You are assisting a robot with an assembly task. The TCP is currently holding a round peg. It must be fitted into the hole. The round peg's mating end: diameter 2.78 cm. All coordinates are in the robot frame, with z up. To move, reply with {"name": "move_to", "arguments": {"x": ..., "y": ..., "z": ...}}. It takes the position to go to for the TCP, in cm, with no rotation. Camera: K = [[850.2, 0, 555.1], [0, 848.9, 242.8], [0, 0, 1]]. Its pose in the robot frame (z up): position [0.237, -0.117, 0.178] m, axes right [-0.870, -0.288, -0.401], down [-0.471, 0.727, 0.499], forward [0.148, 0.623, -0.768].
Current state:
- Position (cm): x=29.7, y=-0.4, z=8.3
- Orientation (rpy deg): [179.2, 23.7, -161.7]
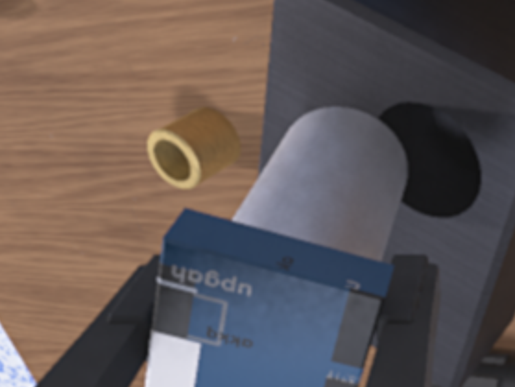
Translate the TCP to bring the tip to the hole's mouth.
{"name": "move_to", "arguments": {"x": 28.1, "y": -1.0, "z": 7.8}}
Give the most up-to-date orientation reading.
[179.2, 23.7, -161.7]
